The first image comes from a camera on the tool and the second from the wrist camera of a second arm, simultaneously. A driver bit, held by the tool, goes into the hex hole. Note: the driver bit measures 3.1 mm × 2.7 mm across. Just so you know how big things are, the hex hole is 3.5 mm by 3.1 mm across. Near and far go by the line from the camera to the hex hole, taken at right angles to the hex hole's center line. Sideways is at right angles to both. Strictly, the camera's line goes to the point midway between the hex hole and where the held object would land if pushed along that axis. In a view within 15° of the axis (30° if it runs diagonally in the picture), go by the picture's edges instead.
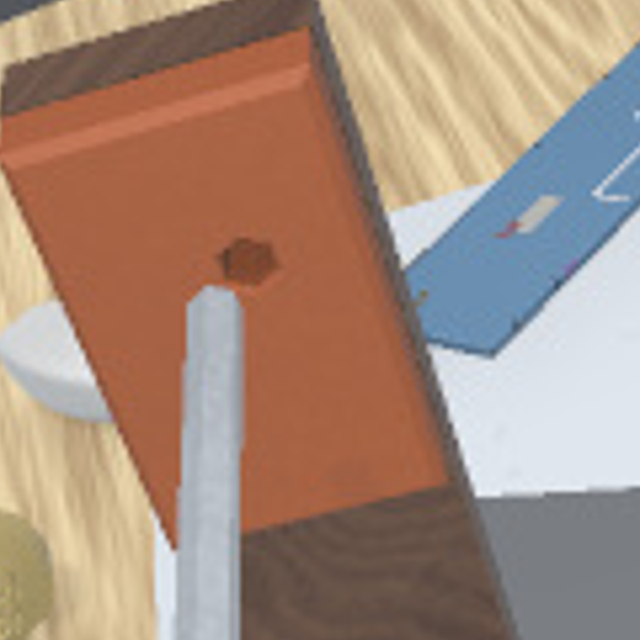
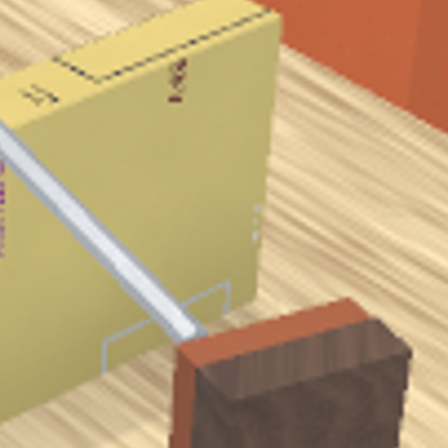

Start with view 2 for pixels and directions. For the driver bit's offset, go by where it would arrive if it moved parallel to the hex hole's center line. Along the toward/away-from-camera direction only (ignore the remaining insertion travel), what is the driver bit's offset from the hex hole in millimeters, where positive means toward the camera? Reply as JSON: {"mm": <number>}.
{"mm": 1.9}
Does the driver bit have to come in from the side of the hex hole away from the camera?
No
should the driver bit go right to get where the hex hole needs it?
no
